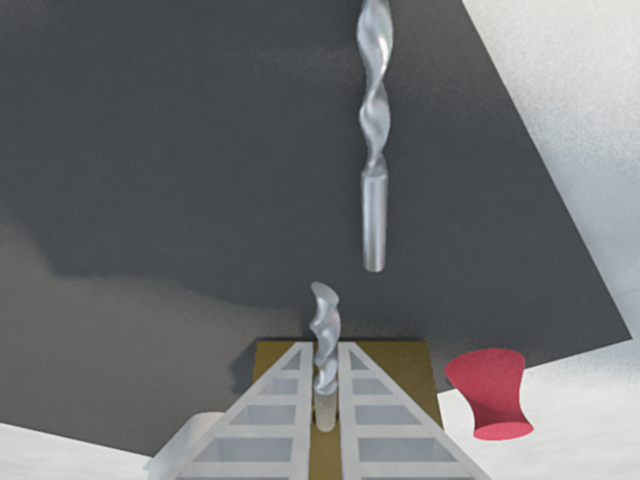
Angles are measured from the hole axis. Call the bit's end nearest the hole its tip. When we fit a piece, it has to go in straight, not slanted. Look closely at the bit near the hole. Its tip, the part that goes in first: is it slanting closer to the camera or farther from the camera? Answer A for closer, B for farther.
B
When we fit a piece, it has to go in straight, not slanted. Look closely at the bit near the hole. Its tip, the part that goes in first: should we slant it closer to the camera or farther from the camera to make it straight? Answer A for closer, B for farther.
A
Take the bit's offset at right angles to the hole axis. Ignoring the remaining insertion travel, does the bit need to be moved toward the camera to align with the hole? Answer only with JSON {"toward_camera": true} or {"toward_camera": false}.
{"toward_camera": false}
